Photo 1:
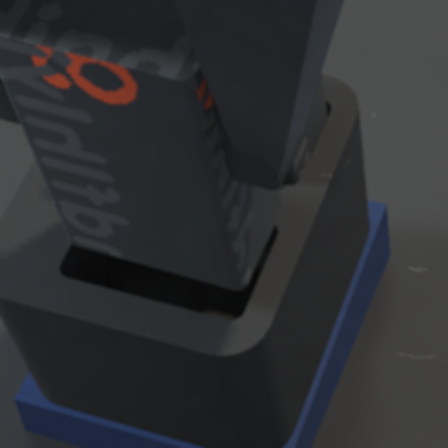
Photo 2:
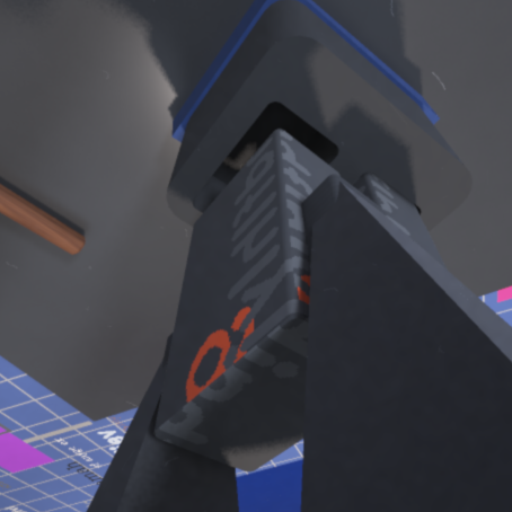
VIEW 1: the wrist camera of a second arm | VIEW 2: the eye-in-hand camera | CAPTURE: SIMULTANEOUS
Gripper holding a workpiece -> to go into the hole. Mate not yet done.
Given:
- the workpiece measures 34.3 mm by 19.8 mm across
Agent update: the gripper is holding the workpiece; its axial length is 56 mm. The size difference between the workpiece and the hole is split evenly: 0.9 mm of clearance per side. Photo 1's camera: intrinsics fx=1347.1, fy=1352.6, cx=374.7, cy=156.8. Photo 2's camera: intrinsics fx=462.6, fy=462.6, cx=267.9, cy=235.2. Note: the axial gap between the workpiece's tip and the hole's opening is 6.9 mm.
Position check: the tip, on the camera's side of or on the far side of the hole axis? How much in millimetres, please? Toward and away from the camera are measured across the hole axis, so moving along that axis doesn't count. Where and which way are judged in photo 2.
Far side, 2.6 mm

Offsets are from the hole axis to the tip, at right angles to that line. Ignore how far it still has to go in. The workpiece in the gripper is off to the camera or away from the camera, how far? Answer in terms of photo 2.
Away from the camera, 2.6 mm.

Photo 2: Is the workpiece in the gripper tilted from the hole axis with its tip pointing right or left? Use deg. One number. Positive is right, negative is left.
0
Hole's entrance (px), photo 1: (169, 249)
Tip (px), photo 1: (176, 223)
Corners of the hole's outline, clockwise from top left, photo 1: (104, 181), (282, 224), (239, 323), (54, 274)
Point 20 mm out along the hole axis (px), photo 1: (149, 185)
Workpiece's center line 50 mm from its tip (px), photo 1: (120, 35)
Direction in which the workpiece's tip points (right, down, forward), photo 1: [0.05, 0.60, 0.80]
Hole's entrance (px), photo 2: (263, 178)
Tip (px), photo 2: (264, 201)
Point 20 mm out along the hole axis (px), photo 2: (264, 223)
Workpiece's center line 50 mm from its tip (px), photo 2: (268, 371)
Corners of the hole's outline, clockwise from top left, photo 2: (273, 97), (343, 149), (254, 243), (188, 204)
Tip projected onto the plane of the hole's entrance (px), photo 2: (263, 187)
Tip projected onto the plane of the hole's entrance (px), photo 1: (182, 244)
